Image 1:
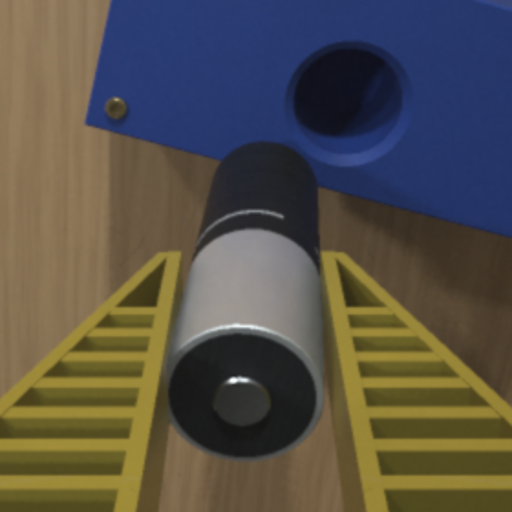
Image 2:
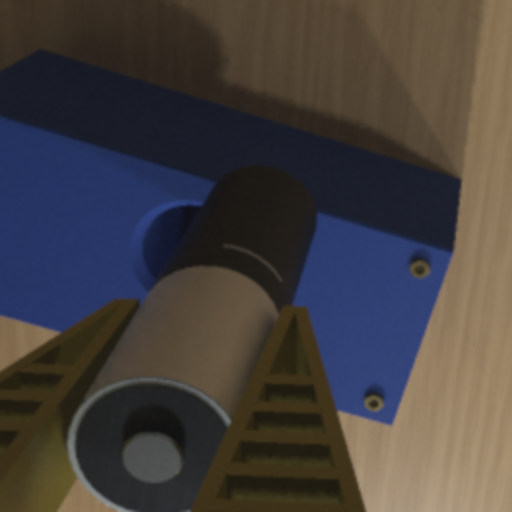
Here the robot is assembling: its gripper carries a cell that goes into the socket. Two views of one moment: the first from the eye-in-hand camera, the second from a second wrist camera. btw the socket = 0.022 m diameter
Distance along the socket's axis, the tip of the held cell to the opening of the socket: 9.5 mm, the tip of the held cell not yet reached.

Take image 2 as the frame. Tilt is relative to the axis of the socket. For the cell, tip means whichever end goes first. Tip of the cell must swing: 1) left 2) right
2

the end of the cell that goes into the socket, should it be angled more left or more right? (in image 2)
right

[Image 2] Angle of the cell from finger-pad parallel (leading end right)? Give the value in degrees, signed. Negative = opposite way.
-3

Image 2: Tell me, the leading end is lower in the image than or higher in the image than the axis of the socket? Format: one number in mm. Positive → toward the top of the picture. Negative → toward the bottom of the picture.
+14

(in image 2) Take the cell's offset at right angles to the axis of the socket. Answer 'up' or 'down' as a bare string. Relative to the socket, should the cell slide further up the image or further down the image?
down
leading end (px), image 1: (264, 191)
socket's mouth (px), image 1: (348, 105)
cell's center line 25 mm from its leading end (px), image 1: (258, 245)
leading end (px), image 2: (261, 215)
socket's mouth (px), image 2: (192, 258)
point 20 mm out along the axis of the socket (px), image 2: (159, 307)
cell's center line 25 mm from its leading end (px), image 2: (233, 277)
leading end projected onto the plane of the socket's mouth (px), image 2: (273, 196)
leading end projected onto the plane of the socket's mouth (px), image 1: (263, 174)

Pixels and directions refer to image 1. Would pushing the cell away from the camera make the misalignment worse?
Yes
